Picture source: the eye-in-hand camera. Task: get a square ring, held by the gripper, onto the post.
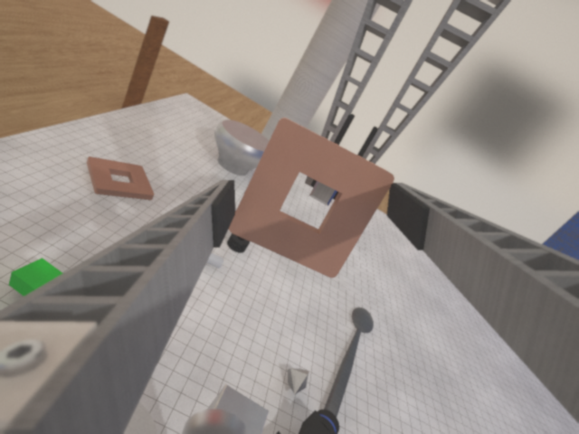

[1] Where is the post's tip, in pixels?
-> (323, 191)

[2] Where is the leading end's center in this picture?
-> (308, 199)

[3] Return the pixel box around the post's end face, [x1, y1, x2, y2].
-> [311, 180, 335, 203]

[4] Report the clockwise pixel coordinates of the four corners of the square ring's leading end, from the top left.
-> (281, 115), (392, 173), (332, 273), (228, 225)

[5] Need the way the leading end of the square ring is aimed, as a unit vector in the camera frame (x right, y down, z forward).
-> [-0.02, -0.31, 0.95]

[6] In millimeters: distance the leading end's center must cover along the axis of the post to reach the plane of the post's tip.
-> Can't tell exactly when looking along the axis: probably 0 to 17 mm. A side view would settle it.

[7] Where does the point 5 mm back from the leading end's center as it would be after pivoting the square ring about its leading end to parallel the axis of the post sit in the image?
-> (307, 201)

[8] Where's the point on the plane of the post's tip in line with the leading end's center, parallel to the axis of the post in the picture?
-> (311, 196)

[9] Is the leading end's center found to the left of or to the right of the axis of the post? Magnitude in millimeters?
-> left, 5.7 mm

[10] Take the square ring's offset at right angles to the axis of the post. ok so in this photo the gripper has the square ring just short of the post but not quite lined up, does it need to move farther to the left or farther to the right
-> farther to the right

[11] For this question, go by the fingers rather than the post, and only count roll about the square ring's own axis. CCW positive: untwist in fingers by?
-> +26°

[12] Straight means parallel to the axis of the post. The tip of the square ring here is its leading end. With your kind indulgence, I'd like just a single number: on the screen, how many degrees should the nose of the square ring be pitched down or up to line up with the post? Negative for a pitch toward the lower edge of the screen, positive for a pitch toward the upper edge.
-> -5°

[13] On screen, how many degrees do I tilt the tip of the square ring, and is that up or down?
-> 5°, down

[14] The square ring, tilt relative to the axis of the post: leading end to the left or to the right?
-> left

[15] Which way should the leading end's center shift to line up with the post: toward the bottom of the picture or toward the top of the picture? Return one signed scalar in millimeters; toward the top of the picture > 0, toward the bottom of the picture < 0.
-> +2.4

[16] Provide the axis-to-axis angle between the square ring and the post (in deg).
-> 13°
